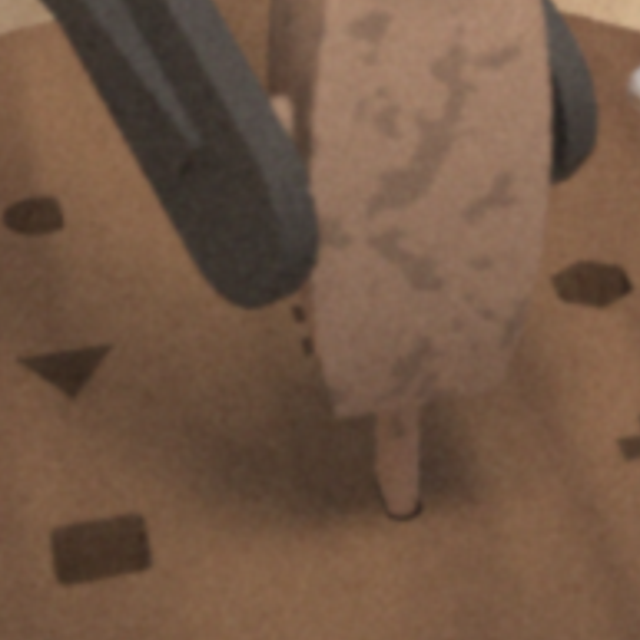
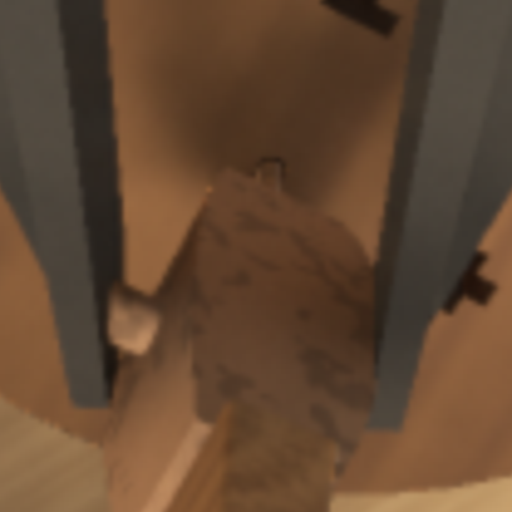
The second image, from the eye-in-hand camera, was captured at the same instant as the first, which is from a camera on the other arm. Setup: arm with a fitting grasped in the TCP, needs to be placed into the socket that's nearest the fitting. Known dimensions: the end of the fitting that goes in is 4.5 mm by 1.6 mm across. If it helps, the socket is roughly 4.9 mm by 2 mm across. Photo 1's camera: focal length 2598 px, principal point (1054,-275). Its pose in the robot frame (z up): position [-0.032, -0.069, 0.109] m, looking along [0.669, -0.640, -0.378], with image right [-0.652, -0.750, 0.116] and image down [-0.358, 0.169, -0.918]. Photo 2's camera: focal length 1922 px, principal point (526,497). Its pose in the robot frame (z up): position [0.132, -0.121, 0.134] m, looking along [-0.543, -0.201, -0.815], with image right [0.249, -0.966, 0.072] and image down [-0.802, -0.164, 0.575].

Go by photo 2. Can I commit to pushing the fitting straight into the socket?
Yes. It's lined up and straight, so slide it straight in.
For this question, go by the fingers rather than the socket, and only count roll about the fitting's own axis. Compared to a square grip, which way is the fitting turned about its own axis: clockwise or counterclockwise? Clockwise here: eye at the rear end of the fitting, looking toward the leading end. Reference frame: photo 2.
Clockwise
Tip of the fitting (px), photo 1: (396,490)
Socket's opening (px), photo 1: (398,492)
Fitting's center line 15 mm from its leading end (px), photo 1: (401,264)
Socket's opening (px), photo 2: (263,186)
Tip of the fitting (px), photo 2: (261,186)
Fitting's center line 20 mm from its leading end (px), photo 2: (248,332)
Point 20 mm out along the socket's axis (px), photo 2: (250,332)
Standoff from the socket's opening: 0 mm
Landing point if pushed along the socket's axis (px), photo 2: (261,186)
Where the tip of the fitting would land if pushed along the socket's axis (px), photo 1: (396,492)
